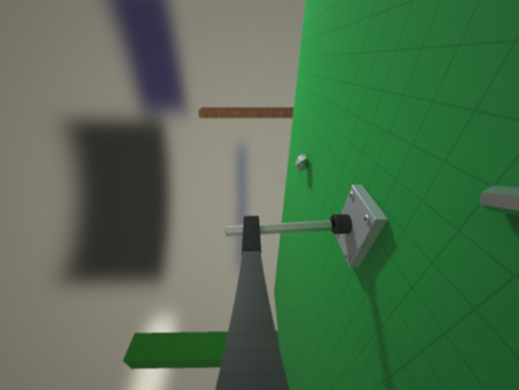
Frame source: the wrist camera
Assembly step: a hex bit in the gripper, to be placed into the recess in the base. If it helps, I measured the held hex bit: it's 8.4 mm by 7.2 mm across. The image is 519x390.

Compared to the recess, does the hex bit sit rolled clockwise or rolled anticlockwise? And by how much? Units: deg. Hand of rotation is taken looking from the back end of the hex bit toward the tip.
Can't tell exactly from this view: somewhere between 15 degrees clockwise and 29 degrees anticlockwise. I'd look again from closer, or from another side.

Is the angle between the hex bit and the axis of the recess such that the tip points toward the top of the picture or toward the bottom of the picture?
up

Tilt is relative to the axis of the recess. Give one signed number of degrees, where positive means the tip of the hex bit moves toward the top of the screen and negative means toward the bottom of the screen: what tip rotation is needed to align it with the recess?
-3

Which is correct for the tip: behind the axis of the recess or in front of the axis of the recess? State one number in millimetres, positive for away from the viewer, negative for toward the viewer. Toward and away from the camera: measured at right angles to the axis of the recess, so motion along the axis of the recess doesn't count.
-1.1

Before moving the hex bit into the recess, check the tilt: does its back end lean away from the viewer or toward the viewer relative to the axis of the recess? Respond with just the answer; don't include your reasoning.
away

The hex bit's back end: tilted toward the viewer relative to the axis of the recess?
no

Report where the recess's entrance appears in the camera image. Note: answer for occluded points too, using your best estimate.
(333, 224)

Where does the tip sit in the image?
(330, 225)

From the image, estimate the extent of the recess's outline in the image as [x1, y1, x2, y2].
[331, 218, 335, 229]

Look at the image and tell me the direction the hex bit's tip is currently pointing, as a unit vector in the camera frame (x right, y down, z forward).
[1.00, -0.06, -0.03]

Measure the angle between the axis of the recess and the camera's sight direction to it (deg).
67 degrees

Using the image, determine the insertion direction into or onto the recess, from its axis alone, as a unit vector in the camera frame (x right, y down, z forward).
[1.00, -0.01, 0.01]

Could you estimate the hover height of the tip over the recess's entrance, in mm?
2.7 mm

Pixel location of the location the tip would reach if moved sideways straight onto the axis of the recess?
(330, 224)

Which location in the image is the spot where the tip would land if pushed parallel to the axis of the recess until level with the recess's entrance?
(334, 225)

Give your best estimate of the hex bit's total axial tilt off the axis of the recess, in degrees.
4 degrees
